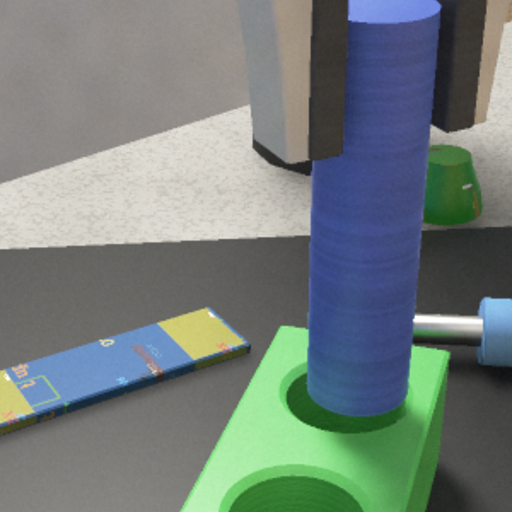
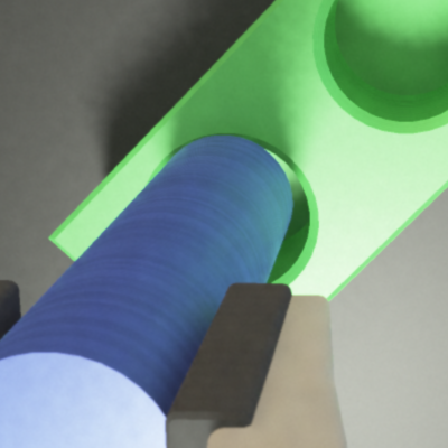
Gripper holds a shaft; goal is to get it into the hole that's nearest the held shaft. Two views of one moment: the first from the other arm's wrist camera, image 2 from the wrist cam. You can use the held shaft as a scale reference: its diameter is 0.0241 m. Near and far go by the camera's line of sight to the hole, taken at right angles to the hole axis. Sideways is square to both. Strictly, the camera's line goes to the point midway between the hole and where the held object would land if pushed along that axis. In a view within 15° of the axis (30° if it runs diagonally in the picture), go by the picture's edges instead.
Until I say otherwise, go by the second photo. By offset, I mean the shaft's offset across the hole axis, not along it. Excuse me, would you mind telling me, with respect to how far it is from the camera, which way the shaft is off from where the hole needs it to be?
Too near the camera
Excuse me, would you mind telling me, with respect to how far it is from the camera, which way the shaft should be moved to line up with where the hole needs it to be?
Farther from the camera
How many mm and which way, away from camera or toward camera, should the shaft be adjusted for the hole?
5 mm away from the camera.
